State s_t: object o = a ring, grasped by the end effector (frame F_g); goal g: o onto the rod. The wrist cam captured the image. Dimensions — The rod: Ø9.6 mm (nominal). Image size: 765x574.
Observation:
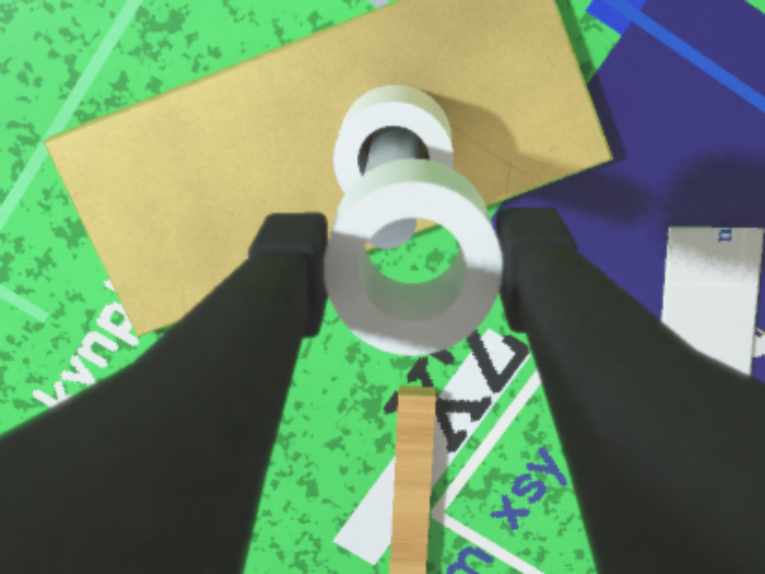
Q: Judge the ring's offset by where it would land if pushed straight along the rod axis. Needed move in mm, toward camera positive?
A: -3.3 mm
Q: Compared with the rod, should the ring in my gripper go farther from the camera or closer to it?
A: It should go farther from the camera.
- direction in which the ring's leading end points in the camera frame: [-0.02, -0.15, 0.99]
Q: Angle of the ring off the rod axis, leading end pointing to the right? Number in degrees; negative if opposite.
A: -1
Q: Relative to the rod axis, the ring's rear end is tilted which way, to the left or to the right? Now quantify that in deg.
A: 1° right
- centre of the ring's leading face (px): (412, 236)
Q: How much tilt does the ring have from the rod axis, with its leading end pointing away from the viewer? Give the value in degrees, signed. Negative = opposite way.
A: 5
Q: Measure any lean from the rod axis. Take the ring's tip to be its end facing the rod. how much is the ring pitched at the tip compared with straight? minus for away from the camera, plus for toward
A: -5°
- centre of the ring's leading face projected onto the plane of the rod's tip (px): (413, 202)
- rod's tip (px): (386, 219)
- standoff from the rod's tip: 17.2 mm
